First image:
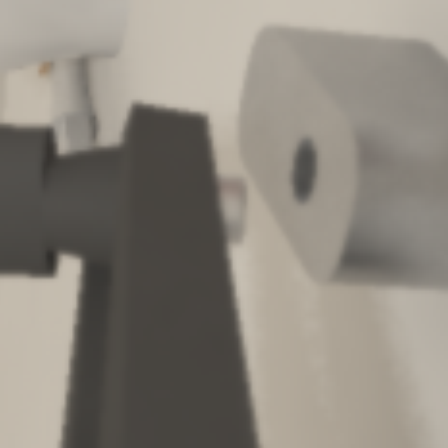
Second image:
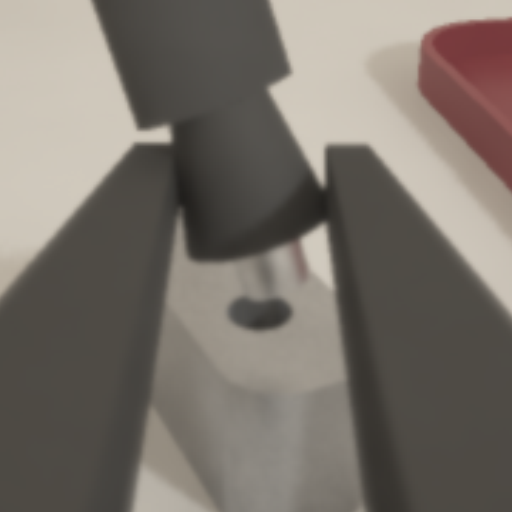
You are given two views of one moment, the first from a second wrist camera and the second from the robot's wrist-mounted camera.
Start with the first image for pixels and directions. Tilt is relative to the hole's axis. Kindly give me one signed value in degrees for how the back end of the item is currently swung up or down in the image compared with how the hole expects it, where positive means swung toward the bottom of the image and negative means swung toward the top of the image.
+2°

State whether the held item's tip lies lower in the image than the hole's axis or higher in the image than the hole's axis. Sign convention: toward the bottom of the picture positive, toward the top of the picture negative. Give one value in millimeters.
+4.9

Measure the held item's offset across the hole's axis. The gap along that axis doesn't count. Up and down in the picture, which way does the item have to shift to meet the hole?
Up

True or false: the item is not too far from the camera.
True

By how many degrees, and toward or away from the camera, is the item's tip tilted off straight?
22 degrees, toward the camera.

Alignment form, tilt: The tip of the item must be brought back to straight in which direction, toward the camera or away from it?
The tip must be brought back 22° away from the camera.

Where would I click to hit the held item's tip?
(243, 210)

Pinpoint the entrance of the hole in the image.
(304, 170)

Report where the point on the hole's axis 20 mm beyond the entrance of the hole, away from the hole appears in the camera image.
(134, 157)

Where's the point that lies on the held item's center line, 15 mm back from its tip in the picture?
(107, 205)

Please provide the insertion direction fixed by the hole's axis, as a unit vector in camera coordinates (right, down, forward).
[0.97, 0.07, 0.23]

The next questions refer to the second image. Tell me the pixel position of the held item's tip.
(278, 284)

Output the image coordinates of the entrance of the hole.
(259, 311)

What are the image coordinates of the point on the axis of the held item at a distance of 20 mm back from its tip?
(220, 110)

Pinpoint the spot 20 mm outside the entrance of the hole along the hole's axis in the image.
(260, 160)

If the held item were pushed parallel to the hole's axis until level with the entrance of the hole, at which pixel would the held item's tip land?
(276, 351)

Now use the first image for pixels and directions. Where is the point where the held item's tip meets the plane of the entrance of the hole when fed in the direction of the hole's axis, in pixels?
(321, 216)

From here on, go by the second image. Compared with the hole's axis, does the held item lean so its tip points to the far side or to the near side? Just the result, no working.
near side

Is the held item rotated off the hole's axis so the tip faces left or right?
right

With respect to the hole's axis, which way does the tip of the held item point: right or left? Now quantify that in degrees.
18° right
